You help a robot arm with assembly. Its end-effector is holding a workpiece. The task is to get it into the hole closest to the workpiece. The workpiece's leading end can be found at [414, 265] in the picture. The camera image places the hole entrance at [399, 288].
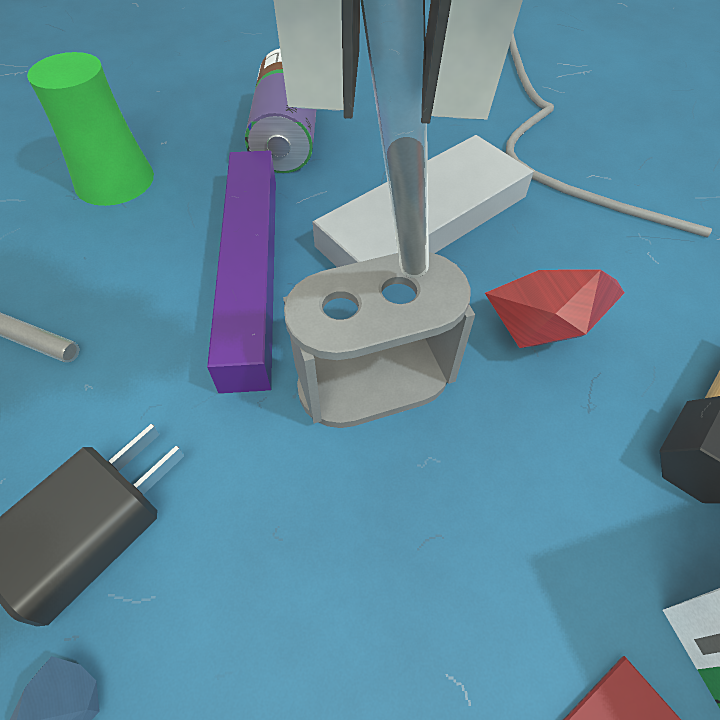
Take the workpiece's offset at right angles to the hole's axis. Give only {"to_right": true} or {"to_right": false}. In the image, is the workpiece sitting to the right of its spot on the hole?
{"to_right": true}
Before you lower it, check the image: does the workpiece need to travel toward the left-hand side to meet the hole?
Yes
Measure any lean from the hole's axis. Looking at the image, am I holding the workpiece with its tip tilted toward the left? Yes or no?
No
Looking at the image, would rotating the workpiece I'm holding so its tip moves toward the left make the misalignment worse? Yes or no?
No
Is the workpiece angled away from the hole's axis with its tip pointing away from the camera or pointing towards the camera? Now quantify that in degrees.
21° away
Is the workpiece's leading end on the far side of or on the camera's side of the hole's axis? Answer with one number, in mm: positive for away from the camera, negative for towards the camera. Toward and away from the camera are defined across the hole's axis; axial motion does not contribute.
0.6
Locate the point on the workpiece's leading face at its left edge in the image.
[401, 265]
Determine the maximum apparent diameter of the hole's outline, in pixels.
36
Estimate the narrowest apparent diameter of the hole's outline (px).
27
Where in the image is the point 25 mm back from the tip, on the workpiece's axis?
[411, 225]
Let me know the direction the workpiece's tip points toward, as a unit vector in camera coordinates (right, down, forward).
[0.13, 0.24, 0.96]
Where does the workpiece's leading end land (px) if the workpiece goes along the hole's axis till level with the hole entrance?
[411, 287]
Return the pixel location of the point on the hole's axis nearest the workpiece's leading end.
[401, 266]
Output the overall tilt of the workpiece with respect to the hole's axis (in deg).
22
